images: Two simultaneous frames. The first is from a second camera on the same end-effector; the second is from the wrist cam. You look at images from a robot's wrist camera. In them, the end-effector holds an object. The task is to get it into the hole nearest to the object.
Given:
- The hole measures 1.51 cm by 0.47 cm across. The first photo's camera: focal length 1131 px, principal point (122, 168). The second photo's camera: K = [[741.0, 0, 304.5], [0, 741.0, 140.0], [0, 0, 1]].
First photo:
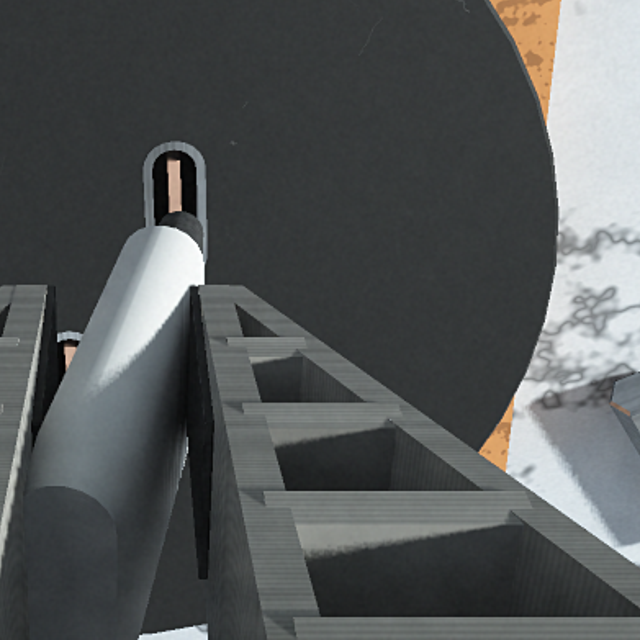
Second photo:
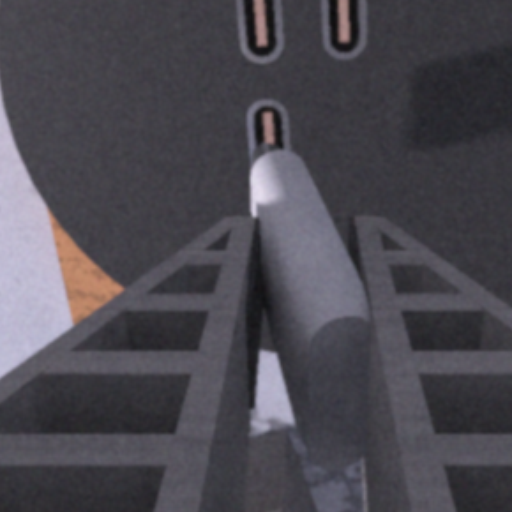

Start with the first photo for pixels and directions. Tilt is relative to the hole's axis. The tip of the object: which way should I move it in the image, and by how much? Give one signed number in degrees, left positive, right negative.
12.3°
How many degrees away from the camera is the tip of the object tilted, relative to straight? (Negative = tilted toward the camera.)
1.6°
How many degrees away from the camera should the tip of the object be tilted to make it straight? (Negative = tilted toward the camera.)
-1.6°
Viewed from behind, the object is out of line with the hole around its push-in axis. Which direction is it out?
Clockwise
